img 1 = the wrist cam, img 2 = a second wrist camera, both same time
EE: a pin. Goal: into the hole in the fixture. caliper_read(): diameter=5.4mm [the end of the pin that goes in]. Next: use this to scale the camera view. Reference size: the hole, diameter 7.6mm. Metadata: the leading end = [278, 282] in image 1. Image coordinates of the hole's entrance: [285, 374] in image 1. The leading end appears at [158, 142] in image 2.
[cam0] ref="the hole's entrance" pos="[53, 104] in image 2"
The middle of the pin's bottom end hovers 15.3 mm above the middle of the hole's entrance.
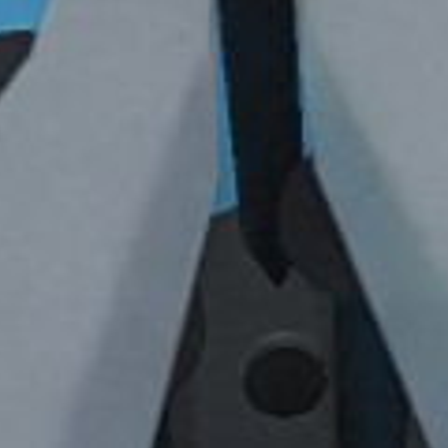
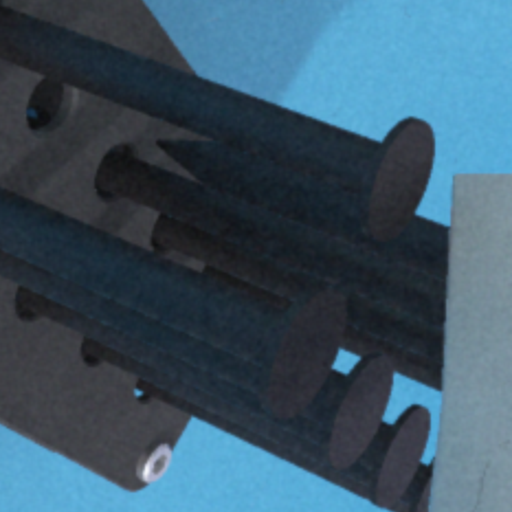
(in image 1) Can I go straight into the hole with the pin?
Yes. It's lined up and straight, so guide it straight in.
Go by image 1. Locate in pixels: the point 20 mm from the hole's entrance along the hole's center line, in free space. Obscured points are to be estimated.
[277, 258]
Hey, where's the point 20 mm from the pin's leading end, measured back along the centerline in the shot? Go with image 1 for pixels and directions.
[267, 147]
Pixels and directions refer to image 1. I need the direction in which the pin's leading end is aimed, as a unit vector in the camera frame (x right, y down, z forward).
[-0.01, 0.67, 0.74]
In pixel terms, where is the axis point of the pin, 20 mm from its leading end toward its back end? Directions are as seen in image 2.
[303, 198]
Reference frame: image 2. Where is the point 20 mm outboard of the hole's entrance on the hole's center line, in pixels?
[188, 157]
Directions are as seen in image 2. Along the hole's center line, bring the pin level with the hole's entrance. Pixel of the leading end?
[55, 102]
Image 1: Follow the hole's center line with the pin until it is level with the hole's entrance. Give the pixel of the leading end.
[284, 370]
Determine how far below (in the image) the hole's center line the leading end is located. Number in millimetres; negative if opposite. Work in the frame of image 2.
0
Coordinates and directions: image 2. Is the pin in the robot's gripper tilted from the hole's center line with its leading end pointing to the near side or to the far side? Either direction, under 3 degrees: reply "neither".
neither
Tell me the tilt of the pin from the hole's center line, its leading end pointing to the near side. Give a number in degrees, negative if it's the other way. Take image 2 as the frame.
0
